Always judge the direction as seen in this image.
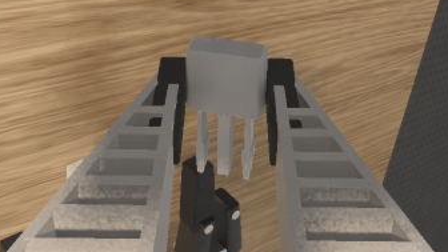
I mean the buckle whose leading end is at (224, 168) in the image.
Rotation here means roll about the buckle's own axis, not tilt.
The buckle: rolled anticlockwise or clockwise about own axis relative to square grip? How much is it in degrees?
clockwise, 11°
